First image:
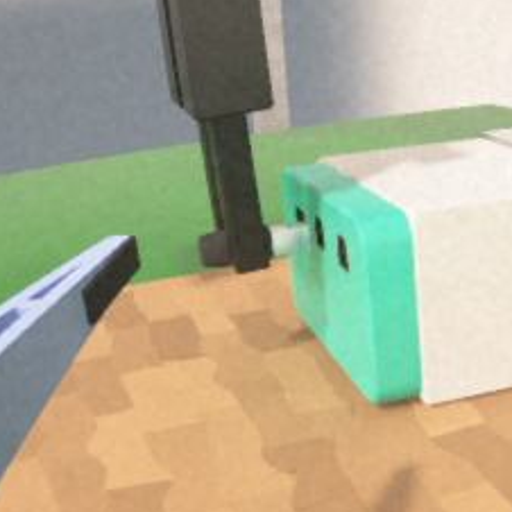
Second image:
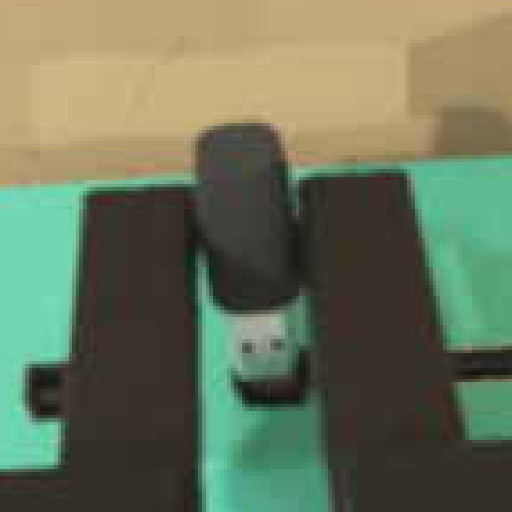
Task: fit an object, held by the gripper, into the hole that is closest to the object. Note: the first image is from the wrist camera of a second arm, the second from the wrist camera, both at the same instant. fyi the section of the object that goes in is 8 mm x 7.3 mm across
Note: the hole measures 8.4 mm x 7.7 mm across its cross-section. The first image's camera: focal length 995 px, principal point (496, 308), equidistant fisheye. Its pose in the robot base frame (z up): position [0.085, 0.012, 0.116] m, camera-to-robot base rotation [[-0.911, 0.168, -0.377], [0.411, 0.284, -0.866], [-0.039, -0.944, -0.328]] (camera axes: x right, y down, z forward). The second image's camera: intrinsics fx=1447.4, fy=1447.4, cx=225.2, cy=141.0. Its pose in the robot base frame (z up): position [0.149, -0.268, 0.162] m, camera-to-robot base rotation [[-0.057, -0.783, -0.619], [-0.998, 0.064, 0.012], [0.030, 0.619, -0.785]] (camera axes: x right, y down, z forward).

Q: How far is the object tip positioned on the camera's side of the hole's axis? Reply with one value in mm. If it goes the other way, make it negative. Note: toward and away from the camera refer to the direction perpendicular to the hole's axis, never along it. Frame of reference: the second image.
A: +0.1
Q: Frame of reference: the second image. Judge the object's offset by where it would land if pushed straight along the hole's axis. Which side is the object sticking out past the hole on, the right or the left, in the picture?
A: left
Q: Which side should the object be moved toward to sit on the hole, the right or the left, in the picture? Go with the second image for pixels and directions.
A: right
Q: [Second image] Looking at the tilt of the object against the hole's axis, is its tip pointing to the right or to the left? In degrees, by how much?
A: 3° right
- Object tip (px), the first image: (307, 235)
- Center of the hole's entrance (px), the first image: (319, 233)
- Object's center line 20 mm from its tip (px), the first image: (242, 245)
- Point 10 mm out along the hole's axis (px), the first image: (287, 238)
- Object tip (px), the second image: (264, 355)
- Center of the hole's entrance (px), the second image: (274, 377)
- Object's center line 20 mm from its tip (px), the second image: (248, 233)
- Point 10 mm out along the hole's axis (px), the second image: (271, 318)
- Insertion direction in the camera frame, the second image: [0.06, 0.78, 0.62]
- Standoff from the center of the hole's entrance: 4.0 mm
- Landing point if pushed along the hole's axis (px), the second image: (266, 378)
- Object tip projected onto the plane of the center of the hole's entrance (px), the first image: (320, 233)
